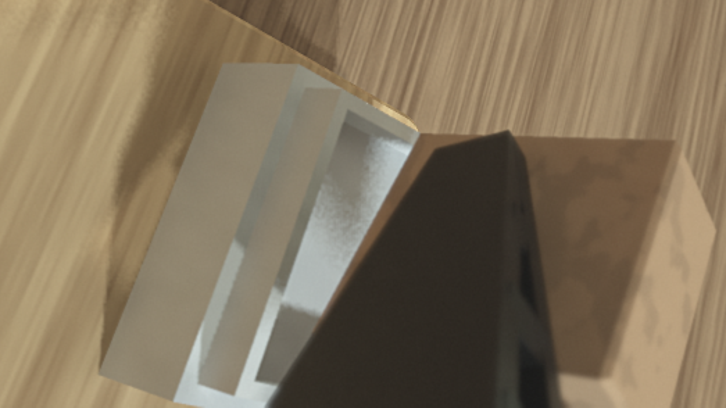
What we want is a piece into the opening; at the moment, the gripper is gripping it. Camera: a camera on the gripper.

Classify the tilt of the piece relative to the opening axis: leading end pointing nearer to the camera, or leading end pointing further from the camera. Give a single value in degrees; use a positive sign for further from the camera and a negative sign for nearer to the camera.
-6
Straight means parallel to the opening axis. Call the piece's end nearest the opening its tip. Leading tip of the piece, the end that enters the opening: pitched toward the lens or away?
Toward the lens
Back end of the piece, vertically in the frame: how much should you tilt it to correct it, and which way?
3°, down
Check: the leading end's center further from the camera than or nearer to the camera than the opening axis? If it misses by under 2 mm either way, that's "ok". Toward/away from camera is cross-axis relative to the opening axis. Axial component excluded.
Nearer
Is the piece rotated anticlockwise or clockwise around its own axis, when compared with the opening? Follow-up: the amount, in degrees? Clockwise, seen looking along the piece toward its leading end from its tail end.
Clockwise, 20°
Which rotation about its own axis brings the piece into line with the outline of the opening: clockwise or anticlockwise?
Anticlockwise
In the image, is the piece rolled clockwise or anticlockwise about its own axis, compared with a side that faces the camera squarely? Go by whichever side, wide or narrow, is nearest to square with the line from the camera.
Clockwise
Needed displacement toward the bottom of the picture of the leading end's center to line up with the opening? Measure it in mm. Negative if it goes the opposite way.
0
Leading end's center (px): x=396, y=264
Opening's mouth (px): x=364, y=261
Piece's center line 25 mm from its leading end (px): x=619, y=289
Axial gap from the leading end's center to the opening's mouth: 9 mm
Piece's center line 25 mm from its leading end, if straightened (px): x=603, y=302
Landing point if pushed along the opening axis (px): x=338, y=254
